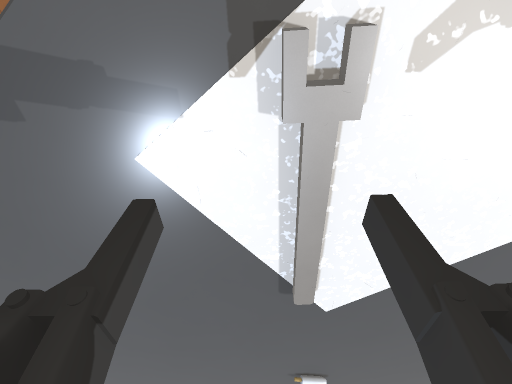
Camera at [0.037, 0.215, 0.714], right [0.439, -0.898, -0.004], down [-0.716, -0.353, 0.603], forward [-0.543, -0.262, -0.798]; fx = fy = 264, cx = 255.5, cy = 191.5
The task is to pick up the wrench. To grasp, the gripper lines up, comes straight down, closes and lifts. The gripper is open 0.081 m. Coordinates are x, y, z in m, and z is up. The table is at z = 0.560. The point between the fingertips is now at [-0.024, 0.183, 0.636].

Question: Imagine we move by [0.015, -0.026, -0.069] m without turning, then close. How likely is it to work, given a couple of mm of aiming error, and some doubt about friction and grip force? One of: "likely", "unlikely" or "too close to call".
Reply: too close to call
